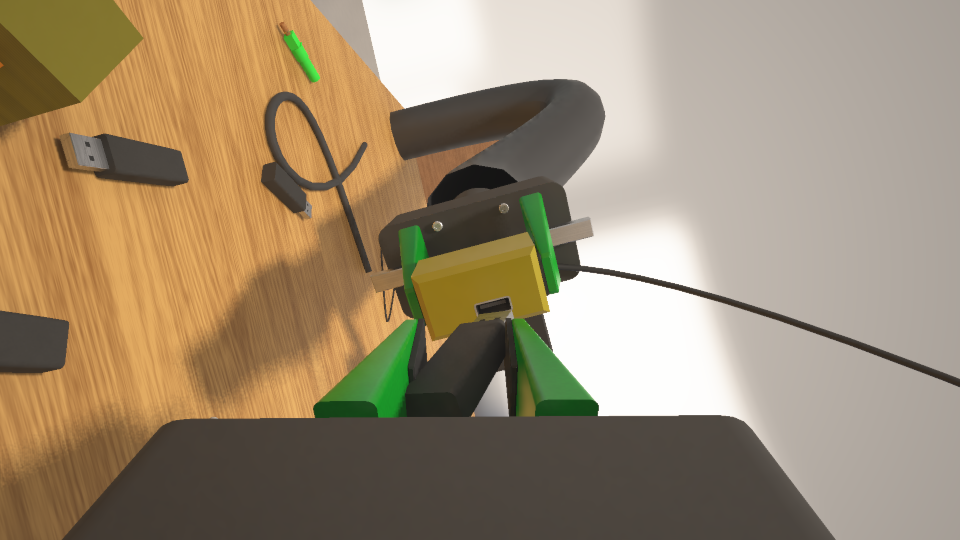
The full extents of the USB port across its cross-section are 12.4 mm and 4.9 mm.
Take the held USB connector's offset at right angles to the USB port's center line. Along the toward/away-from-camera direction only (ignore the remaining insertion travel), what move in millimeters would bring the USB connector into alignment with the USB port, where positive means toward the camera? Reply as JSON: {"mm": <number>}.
{"mm": -1.7}
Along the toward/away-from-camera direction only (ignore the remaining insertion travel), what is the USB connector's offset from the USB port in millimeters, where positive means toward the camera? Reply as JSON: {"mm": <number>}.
{"mm": 1.7}
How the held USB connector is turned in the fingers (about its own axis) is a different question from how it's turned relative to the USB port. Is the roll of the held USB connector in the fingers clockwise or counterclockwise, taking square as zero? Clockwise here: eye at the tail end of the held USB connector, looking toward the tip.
Counterclockwise
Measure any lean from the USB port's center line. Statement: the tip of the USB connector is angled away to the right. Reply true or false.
true
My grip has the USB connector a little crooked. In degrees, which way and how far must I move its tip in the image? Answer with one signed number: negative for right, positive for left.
21°
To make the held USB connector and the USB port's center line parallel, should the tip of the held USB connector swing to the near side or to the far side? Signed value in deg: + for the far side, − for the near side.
+2
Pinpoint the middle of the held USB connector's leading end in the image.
(497, 318)
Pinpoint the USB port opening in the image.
(493, 307)
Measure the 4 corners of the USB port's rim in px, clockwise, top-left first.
(475, 305), (508, 297), (511, 309), (478, 317)
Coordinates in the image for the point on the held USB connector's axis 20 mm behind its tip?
(475, 348)
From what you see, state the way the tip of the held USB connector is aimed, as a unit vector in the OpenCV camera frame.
[0.35, -0.35, 0.87]
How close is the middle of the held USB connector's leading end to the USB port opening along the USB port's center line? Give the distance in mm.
13.8 mm
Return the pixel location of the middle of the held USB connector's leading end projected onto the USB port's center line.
(495, 322)
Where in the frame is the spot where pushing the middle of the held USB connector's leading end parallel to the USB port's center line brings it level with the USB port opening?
(495, 302)
